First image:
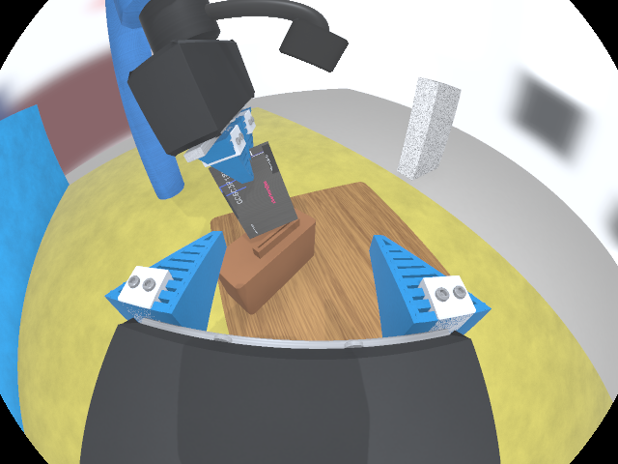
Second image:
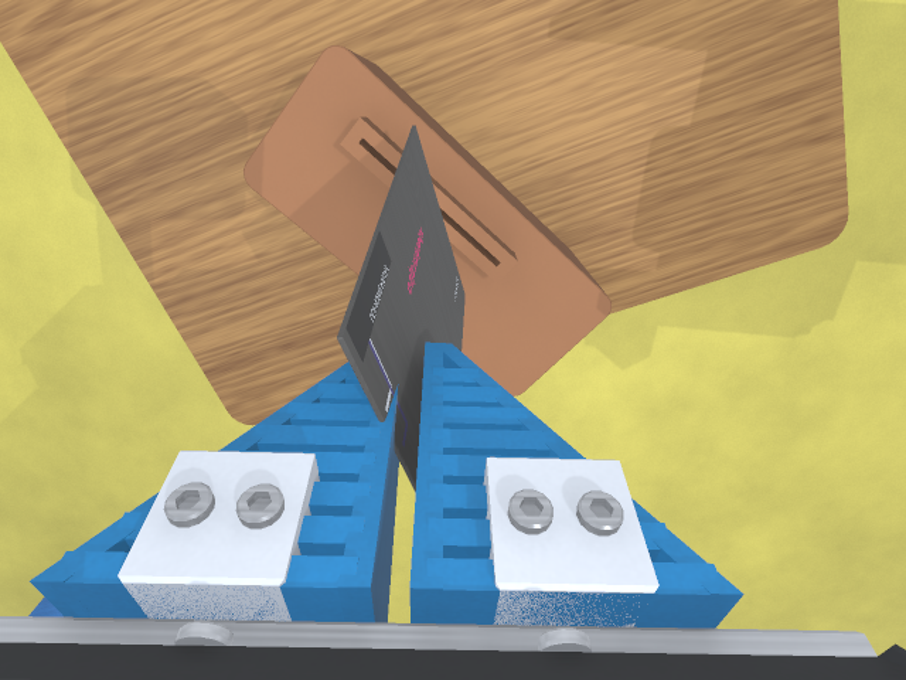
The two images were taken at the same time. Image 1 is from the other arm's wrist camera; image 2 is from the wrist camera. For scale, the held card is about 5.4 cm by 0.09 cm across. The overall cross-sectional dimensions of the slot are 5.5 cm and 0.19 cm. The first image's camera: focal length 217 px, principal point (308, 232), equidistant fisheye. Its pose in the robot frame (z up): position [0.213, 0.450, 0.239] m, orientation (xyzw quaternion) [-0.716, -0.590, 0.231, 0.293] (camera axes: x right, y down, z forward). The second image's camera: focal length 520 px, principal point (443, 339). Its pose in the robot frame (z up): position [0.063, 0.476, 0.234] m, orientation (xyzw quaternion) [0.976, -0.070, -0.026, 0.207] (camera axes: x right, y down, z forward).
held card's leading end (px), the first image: (273, 228)
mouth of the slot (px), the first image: (277, 232)
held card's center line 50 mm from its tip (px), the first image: (253, 189)
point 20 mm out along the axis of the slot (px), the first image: (275, 218)
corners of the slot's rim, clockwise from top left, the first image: (257, 247), (293, 218), (294, 219), (259, 247)
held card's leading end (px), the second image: (441, 219)
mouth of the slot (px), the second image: (432, 205)
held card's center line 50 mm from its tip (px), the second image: (424, 326)
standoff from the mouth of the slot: 8 mm
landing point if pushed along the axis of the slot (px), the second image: (442, 213)
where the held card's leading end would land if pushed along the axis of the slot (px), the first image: (274, 234)

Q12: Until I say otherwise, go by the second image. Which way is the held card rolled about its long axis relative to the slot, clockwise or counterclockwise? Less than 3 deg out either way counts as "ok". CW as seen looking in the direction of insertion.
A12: clockwise

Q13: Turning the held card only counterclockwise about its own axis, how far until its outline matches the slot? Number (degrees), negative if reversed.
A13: 34

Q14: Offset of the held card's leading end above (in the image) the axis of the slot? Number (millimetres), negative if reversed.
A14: -2

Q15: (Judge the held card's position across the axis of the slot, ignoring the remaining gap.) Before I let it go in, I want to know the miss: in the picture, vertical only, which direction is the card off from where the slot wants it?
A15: Down

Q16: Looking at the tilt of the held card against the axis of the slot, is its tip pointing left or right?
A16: right

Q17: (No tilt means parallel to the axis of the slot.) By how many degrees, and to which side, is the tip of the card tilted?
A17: 3° to the right

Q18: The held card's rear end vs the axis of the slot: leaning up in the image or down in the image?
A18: down

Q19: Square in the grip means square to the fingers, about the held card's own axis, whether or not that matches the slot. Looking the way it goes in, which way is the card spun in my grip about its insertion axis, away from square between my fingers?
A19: Counterclockwise

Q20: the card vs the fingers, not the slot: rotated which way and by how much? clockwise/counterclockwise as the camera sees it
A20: counterclockwise, 17°

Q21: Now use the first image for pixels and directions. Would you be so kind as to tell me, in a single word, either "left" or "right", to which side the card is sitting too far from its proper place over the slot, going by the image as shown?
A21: left

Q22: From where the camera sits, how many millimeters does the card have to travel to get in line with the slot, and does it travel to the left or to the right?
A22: 3 mm, to the right
